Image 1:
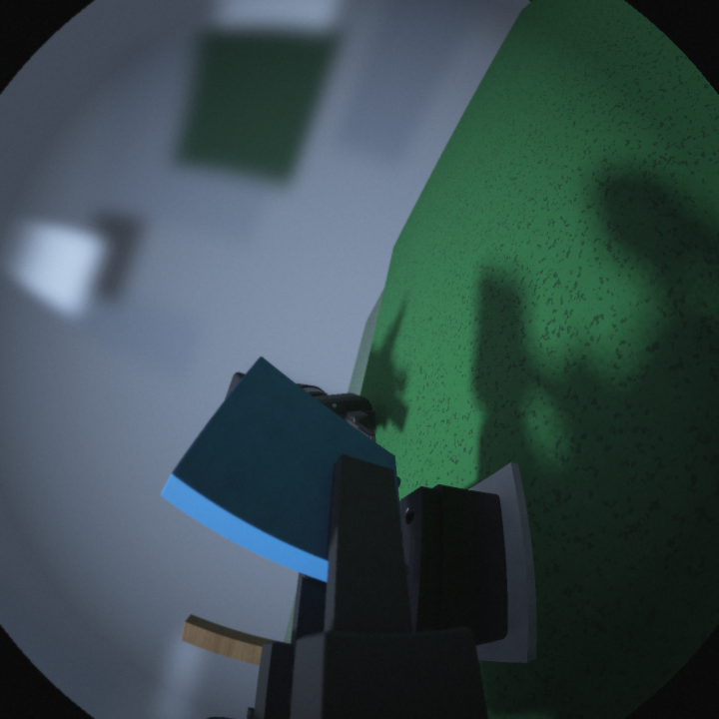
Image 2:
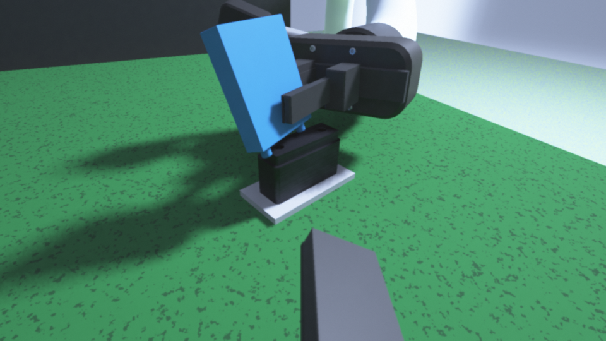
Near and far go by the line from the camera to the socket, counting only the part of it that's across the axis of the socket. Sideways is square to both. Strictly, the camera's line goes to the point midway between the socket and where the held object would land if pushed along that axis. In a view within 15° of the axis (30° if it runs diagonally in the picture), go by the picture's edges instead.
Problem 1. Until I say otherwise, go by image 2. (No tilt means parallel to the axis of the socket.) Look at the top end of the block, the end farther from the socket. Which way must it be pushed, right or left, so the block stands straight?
Right
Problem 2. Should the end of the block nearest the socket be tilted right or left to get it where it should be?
left
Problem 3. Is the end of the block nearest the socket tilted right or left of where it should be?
right
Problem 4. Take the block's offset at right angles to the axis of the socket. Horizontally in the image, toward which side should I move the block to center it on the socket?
The right.
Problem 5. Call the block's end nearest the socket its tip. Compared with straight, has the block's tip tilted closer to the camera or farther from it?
Closer to the camera.
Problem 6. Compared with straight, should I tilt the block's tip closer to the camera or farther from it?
Farther from the camera.
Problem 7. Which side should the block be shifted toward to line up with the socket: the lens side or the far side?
the far side
